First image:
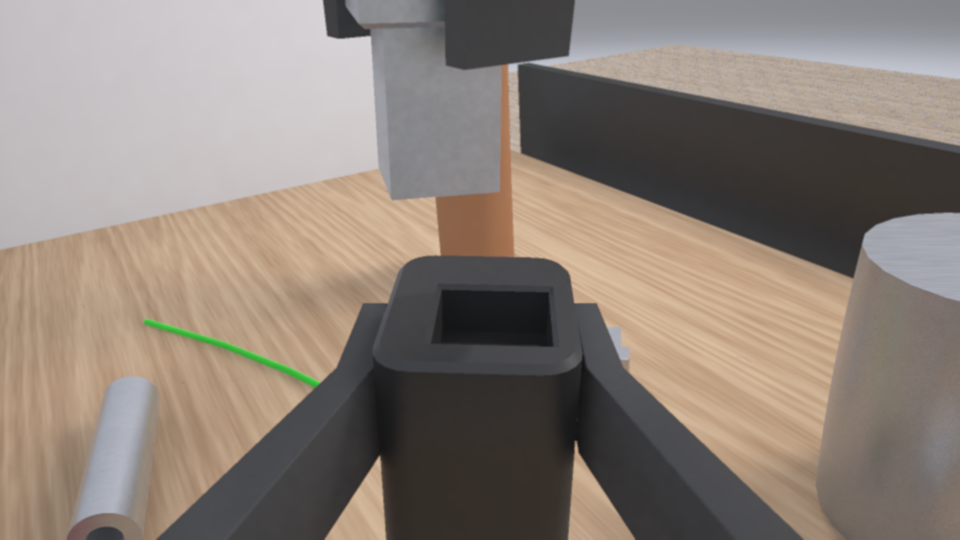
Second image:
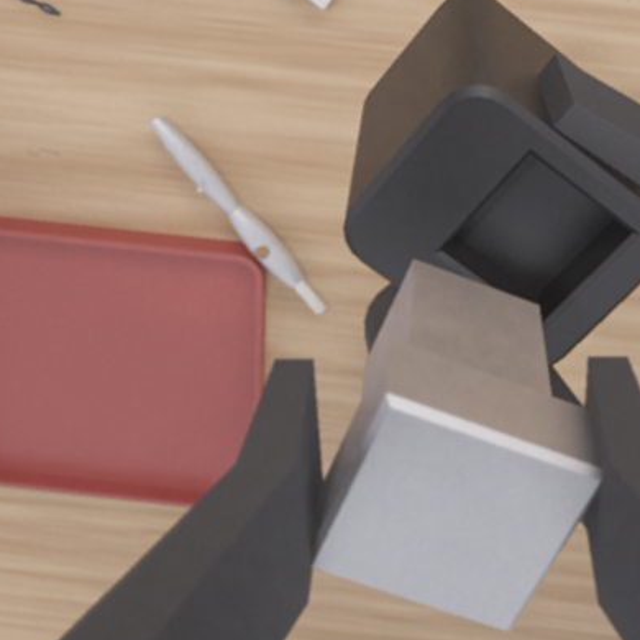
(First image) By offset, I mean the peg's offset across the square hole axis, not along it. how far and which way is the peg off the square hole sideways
12 mm left
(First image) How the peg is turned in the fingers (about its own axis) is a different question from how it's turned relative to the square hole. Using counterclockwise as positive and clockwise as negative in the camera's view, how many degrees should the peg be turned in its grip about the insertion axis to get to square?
+24°
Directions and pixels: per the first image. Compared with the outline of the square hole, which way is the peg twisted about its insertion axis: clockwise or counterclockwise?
It's twisted counterclockwise.
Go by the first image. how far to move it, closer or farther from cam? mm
closer, 11 mm
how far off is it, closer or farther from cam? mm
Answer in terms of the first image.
farther, 11 mm
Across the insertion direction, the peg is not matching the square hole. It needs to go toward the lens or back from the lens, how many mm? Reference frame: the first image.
Toward the lens, 11 mm.
